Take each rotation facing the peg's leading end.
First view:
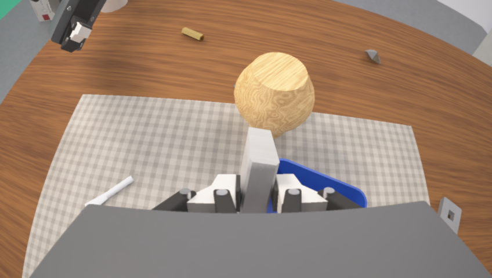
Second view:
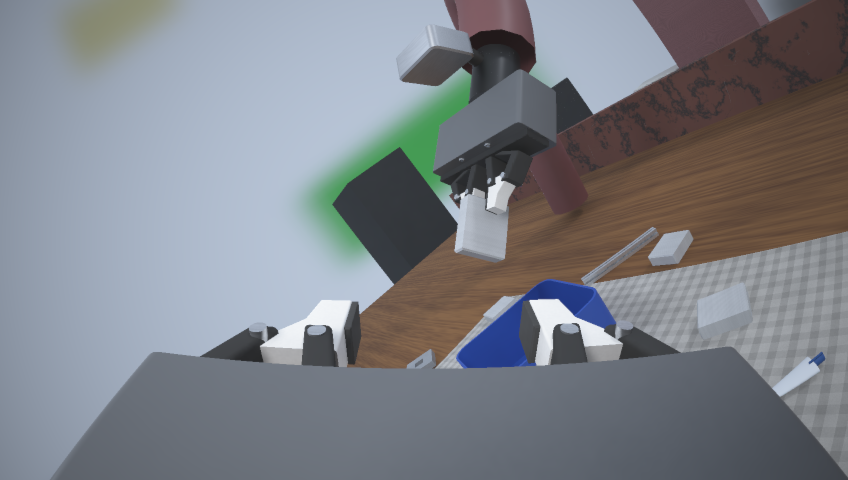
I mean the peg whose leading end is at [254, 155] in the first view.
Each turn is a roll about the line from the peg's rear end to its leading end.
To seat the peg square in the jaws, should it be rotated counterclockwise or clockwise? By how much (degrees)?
Clockwise, 10°
